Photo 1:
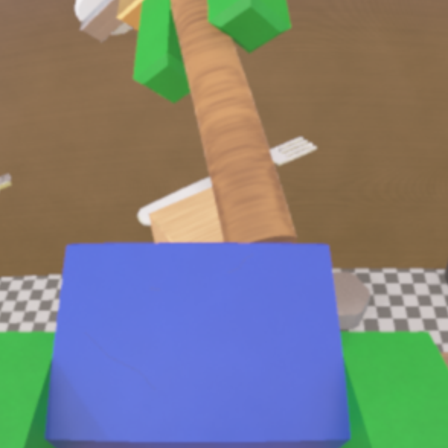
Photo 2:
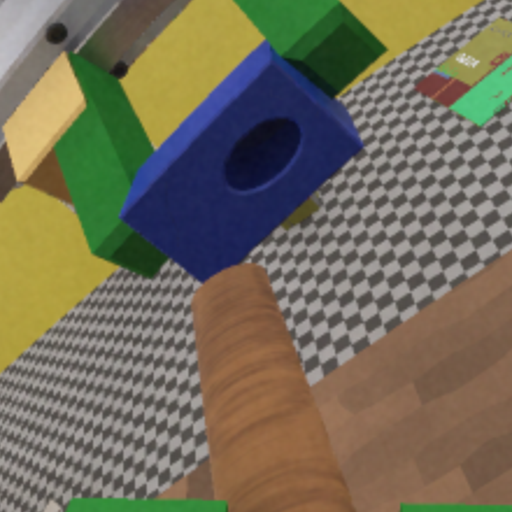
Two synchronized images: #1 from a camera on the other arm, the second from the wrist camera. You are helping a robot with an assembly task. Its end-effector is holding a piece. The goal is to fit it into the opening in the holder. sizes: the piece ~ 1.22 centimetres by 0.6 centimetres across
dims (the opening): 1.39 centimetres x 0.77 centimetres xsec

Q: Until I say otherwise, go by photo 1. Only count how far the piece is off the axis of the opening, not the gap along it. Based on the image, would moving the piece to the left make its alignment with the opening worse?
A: No
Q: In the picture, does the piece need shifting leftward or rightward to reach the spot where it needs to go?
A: It needs shifting leftward.
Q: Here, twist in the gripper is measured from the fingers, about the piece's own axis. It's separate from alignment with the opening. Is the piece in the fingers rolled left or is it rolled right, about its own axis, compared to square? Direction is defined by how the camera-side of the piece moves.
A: right
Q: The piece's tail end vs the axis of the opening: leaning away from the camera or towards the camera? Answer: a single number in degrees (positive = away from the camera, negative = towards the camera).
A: 0
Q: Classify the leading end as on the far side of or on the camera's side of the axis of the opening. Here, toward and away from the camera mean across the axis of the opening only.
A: far side
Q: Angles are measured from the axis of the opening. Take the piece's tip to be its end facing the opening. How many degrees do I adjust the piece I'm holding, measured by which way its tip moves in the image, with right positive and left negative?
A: -8°
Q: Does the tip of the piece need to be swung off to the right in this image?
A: No.
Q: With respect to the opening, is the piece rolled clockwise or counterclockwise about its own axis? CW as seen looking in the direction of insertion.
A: clockwise
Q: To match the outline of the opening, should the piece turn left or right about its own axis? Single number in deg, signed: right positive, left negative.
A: 18
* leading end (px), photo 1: (262,249)
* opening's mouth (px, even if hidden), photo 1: (160,277)
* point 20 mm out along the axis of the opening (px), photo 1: (164,171)
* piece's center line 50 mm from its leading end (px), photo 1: (213,66)
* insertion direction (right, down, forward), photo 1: [0.00, 0.91, -0.41]
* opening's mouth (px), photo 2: (262,155)
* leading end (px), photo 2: (228,289)
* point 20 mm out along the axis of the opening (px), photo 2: (264,200)
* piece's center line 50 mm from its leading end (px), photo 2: (274,477)
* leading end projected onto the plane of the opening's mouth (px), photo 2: (230,261)
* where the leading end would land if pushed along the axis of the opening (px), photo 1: (265,304)
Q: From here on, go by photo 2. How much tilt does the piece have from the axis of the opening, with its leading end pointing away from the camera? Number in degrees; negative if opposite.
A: 6
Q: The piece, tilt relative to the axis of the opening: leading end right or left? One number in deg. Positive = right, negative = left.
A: -6
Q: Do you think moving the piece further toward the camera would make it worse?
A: No
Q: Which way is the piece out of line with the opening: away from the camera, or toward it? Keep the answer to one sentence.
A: It is out of line away from the camera.
